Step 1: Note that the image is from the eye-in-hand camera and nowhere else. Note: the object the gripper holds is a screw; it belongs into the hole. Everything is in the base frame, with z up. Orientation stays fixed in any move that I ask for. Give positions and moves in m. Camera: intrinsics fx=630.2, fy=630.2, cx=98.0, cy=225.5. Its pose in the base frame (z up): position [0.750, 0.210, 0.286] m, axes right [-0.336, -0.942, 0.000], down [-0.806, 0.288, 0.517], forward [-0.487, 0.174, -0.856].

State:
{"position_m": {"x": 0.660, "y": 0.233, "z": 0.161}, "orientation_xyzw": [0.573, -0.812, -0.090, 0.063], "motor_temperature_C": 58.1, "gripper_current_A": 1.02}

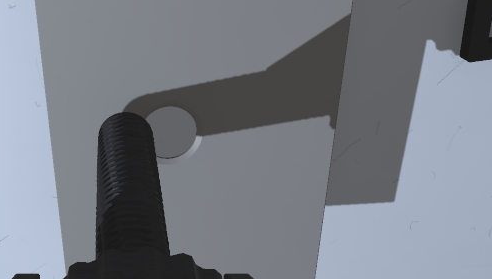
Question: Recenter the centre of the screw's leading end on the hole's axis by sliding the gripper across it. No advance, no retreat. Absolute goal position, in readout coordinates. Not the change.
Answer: {"x": 0.651, "y": 0.218, "z": 0.161}
